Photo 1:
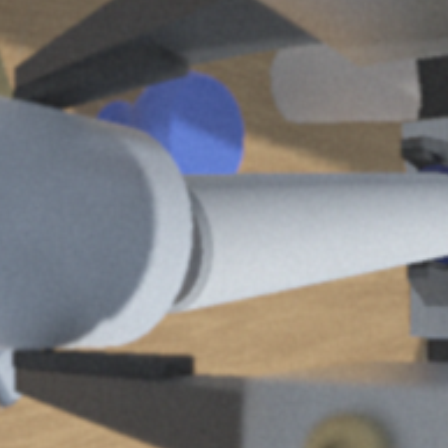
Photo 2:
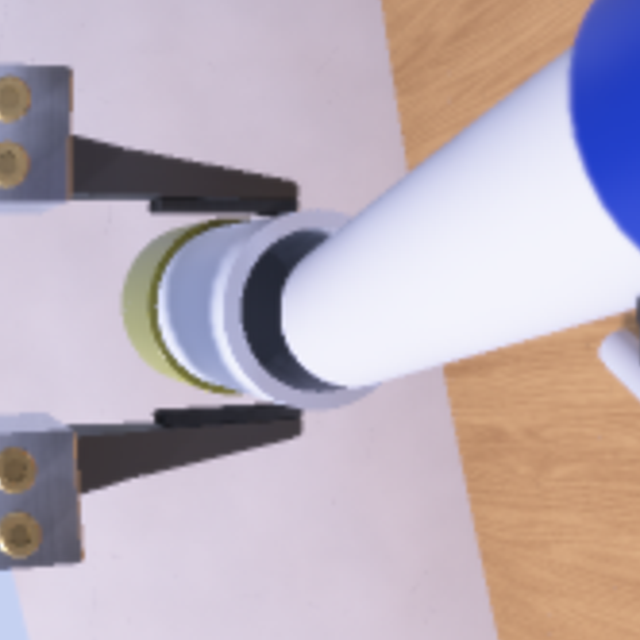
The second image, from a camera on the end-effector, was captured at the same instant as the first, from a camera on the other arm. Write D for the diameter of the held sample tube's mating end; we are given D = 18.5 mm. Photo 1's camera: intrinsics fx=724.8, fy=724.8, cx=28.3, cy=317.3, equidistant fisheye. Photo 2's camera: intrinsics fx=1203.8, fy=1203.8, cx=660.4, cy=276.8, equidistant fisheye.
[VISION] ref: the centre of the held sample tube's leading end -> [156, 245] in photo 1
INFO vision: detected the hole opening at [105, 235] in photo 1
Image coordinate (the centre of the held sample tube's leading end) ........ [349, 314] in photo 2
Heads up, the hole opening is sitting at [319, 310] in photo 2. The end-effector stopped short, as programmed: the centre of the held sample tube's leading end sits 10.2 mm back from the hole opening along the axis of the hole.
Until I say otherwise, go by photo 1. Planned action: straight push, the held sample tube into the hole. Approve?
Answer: No. Swing the held sample tube's rear end 9.3° toward the bottom of the picture and 4.0° away from the viewer, pivoting on its tip. Then slide it straight in.
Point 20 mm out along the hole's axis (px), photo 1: [205, 246]
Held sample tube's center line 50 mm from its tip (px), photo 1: [350, 223]
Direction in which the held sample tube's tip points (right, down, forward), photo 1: [-0.83, 0.15, -0.54]
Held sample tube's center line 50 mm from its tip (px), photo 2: [490, 241]
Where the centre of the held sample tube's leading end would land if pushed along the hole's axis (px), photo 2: [324, 313]
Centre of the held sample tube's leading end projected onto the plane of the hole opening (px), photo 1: [102, 239]
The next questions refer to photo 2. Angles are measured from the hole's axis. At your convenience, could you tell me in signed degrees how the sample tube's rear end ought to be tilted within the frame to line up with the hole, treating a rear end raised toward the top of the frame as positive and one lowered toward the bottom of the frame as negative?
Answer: -8.2°
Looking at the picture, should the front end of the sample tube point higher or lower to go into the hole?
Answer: higher
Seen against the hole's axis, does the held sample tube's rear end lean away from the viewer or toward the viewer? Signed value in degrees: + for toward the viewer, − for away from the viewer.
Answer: 6.0
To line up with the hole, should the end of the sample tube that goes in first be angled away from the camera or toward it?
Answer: toward
